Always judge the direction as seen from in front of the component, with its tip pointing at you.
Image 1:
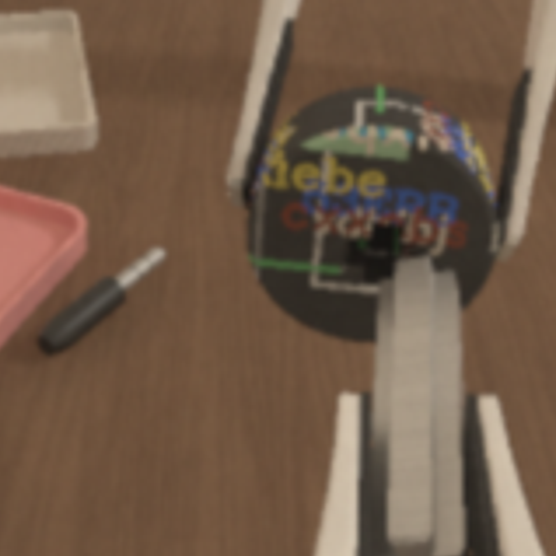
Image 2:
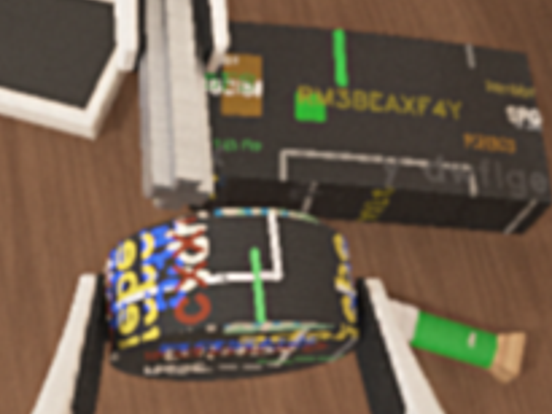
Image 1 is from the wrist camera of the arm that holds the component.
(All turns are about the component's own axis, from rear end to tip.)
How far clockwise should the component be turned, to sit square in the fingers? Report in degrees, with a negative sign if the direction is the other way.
-13
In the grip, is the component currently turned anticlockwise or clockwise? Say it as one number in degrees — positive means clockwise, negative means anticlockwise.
13
